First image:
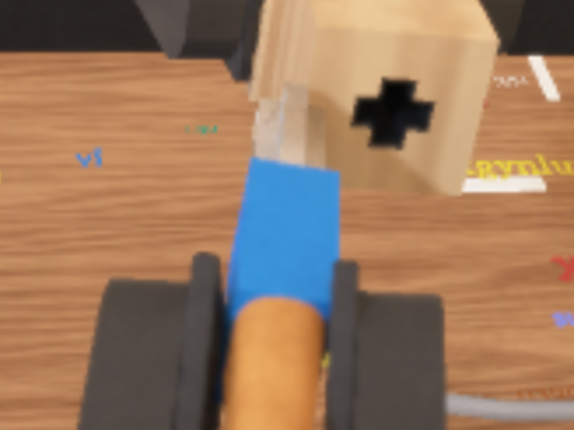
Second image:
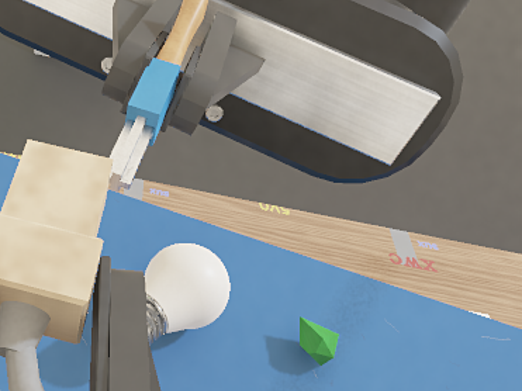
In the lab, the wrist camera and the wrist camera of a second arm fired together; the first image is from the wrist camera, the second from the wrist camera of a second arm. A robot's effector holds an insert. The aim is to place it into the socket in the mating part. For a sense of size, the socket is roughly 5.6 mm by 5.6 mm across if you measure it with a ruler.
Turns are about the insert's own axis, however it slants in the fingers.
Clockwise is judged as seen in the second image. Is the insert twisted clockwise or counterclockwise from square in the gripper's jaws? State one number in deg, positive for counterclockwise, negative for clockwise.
9
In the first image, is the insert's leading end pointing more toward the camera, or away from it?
away
